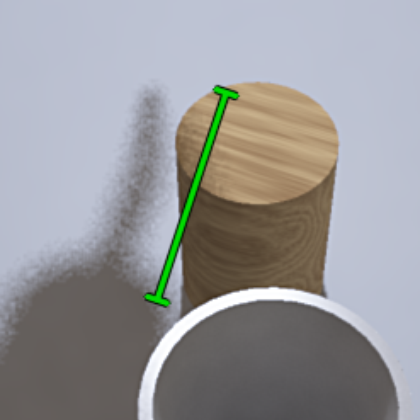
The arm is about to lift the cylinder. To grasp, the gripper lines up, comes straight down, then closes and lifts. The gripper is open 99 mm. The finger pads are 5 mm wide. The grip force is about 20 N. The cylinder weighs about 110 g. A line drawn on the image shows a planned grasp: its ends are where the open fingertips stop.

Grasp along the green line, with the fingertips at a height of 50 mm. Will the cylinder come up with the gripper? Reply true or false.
false
